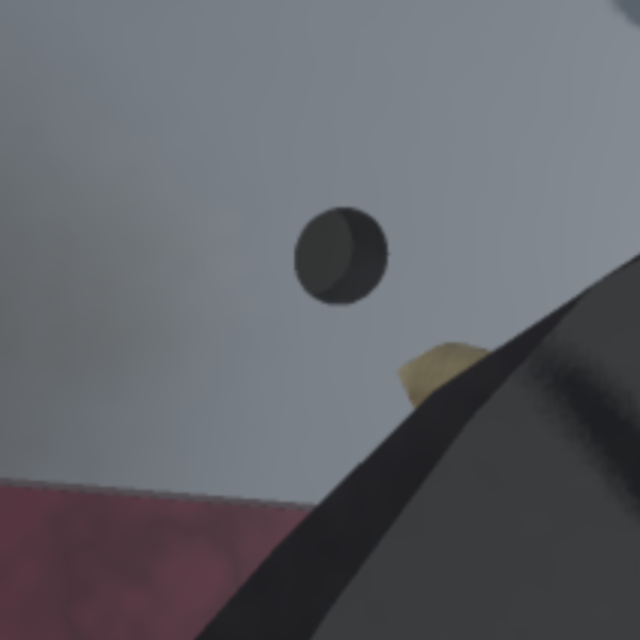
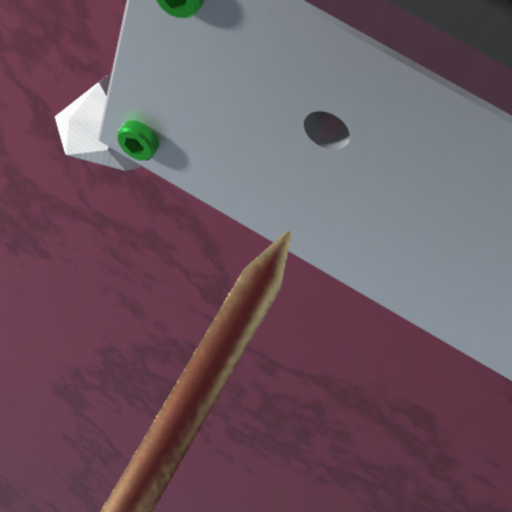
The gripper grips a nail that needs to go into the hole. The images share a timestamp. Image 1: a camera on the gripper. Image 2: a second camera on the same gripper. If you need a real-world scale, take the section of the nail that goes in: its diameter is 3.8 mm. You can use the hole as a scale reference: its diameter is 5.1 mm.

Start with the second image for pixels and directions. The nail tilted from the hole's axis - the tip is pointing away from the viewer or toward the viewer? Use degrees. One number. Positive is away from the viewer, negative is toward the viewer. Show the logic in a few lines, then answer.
If it were straight, the nail would be seen about 56° from end-on
It's seen about 57° from end-on
Its tail end leans 57 - 56 = 1° away from the viewer, so its tip points toward the viewer
=> -1
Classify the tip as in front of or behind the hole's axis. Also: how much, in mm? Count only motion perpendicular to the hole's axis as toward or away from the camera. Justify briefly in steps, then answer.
The second image: tip at [288, 232], hole at [326, 130]
The first image: tip at [403, 371], hole at [341, 256]
Let g be the gap along the axis, d the offset away from the second image's camera, and s the offset to the right in the second image
s ≈ 2.2 mm
In the second image it looks 9.3 mm out along the axis: 0.77 g + 0.64 d - 0.01 s = 9.3
In the first image it looks 4.4 mm across the axis (down is positive): -1.0 d + 0.07 s = 4.4
Solving: g = 15.6 mm, d = -4.2 mm
=> 4.2 mm in front
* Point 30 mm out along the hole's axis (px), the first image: [602, 319]
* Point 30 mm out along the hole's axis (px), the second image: [185, 355]
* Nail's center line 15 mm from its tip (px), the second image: [215, 359]
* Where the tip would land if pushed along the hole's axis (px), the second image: [361, 116]
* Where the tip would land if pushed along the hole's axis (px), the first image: [284, 333]
